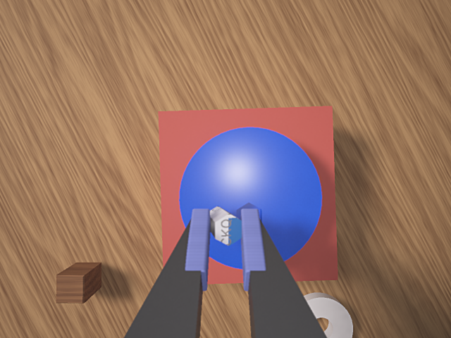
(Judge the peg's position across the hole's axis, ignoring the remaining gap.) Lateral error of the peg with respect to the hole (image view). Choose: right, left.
Left

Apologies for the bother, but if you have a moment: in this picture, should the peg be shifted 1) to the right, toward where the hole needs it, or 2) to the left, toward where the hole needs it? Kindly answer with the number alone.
1

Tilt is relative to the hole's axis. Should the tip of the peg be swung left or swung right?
It should be swung right.
